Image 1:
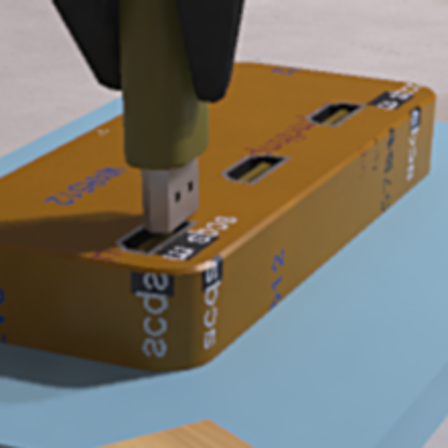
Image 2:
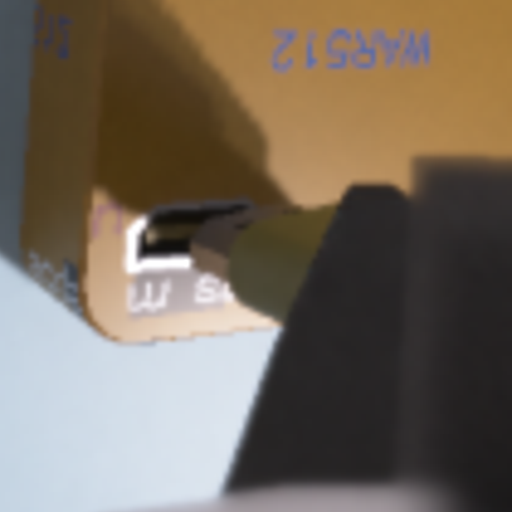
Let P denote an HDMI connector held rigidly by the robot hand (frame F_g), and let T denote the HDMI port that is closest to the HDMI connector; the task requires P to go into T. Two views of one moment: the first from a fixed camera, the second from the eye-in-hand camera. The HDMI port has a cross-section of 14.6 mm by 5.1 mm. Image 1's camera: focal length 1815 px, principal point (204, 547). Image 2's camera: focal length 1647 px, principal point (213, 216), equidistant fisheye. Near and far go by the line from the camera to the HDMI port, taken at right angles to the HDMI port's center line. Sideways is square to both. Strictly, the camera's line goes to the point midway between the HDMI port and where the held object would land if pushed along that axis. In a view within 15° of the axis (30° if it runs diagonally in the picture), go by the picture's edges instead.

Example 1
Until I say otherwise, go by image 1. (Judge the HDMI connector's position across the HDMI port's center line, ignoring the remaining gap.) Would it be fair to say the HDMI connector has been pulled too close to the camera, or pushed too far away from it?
pushed

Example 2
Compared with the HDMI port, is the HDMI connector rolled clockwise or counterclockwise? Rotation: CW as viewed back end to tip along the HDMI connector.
counterclockwise

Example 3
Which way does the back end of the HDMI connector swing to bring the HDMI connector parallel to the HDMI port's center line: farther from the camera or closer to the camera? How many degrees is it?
closer, 4°

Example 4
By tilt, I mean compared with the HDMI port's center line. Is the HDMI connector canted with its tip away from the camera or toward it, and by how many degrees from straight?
Tip toward the camera, 4°

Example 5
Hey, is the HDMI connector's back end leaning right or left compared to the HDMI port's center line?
left

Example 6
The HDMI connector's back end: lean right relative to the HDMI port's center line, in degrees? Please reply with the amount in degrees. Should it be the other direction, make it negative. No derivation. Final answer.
-3
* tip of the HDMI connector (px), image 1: (169, 221)
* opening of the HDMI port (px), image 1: (153, 235)
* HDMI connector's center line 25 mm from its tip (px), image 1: (164, 37)
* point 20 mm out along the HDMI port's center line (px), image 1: (155, 90)
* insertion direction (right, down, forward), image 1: [-0.03, 0.88, 0.47]
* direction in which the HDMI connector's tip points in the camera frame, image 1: [0.02, 0.91, 0.41]
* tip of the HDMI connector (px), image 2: (247, 230)
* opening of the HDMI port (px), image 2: (200, 232)
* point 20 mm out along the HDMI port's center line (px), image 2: (310, 300)
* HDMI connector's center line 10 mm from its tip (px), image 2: (305, 255)
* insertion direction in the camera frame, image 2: [-0.50, -0.30, 0.81]
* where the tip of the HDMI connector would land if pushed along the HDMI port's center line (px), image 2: (244, 229)
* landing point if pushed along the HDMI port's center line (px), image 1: (169, 224)

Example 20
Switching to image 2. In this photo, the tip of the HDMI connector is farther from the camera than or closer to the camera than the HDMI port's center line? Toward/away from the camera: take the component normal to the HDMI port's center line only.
farther
